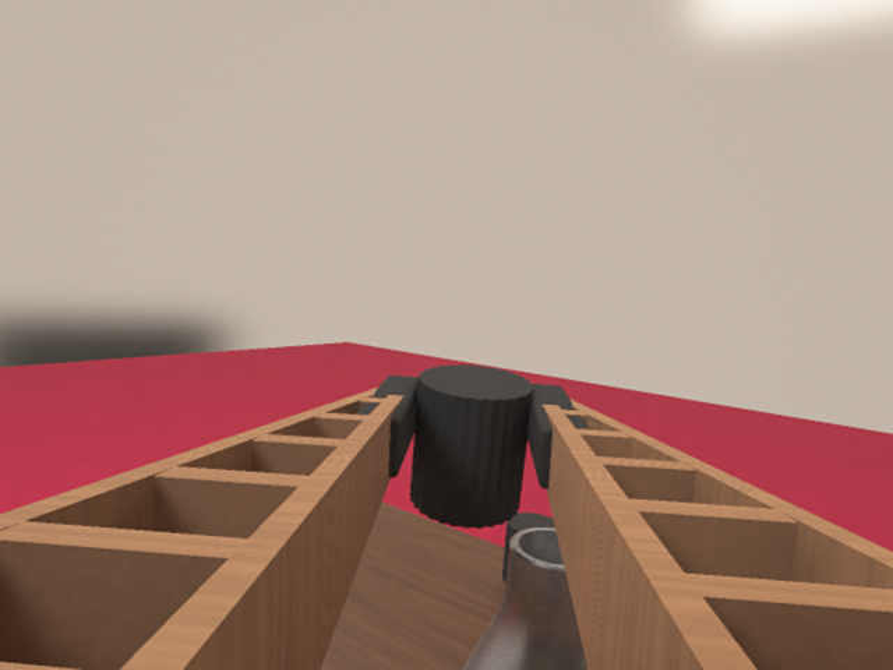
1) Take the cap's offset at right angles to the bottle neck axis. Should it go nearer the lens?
Yes
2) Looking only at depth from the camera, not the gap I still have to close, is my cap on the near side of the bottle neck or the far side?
It's on the far side.
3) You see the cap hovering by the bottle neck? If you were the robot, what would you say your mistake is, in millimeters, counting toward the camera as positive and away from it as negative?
-1.9 mm
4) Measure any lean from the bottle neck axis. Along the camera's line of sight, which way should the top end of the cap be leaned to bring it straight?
Away from the camera
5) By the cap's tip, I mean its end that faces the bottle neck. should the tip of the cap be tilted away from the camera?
no
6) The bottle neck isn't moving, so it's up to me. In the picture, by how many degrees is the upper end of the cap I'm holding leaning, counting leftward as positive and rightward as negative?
-1.8°
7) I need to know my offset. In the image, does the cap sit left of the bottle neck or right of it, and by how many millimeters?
Left of it, 23.2 mm
